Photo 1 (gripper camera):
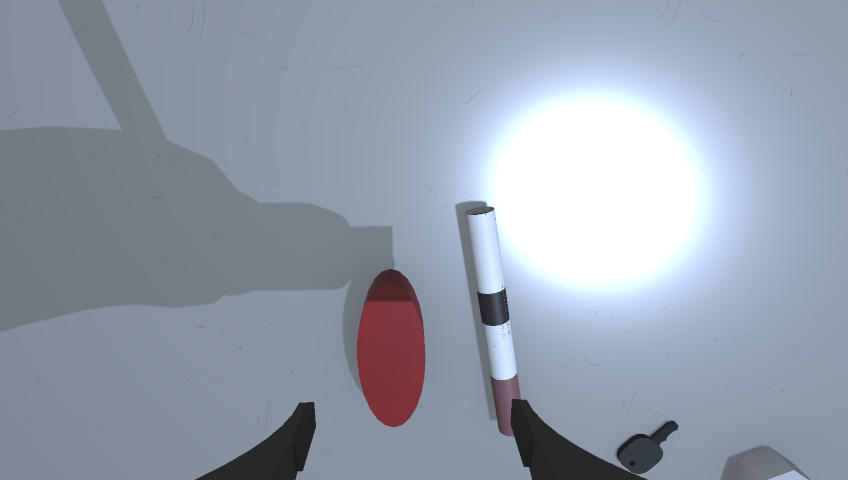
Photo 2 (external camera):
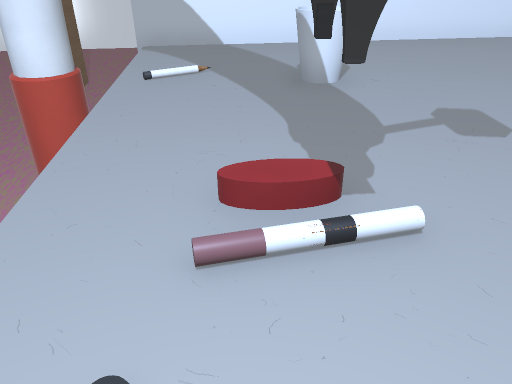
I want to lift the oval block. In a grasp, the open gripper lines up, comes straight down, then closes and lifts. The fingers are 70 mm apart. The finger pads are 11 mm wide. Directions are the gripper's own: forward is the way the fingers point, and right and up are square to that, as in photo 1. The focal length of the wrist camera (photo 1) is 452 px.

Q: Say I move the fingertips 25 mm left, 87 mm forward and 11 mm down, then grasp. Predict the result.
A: It's held firmly, and lifts cleanly.
